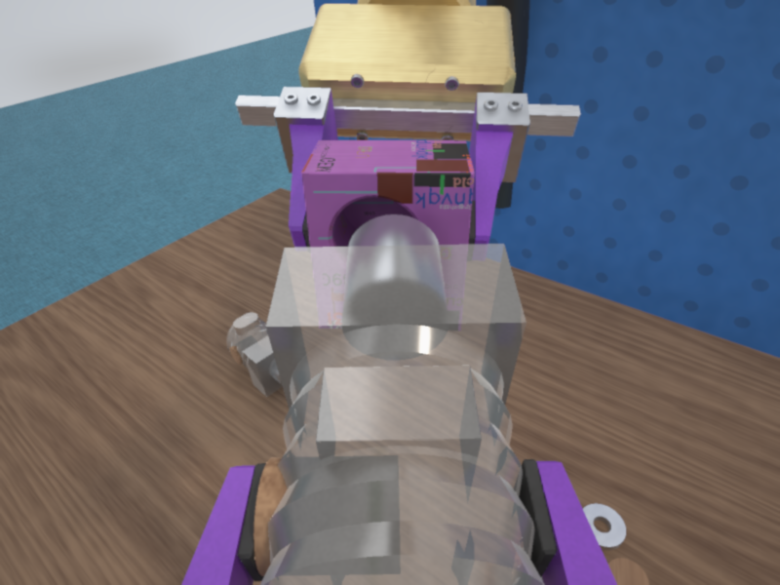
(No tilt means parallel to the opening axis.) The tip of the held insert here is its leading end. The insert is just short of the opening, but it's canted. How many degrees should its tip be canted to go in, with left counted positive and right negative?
-4°
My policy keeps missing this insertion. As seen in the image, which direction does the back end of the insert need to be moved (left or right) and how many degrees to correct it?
Left, 4 degrees
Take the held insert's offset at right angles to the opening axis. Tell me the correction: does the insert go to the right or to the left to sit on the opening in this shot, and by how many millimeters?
To the left, 5.4 millimeters
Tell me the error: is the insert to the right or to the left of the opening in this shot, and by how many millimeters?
To the right, 5.4 millimeters
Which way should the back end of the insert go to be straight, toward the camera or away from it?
Toward the camera, by 9°.
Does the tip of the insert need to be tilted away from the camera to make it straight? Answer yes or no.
yes
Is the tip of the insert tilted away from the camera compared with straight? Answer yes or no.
no
